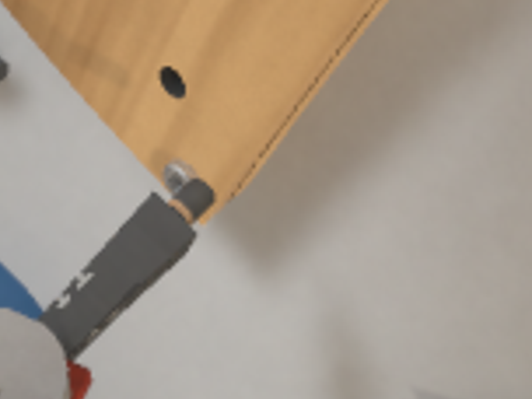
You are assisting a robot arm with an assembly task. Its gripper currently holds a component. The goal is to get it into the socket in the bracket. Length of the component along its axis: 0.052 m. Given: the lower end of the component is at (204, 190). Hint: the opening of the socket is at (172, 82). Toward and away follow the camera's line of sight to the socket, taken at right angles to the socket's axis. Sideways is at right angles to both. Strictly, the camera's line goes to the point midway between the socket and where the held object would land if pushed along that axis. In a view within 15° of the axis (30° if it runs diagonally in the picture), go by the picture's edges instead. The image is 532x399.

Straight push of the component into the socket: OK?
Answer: No. Swing the component's back end 4° up in the image and 7° toward the camera, pivoting on its tip. Move the component 12.2 mm up in the image and 6.1 mm away from the camera. Then guide it straight in.

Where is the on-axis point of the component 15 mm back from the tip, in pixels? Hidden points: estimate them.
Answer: (116, 277)

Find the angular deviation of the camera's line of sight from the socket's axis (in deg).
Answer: 55

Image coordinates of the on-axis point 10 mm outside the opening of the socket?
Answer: (116, 122)

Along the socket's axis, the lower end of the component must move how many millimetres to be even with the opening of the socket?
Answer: 9.7 mm

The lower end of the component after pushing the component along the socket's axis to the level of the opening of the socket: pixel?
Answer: (255, 146)

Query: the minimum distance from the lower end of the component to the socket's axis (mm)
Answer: 13.6

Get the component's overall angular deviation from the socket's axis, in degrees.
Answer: 8
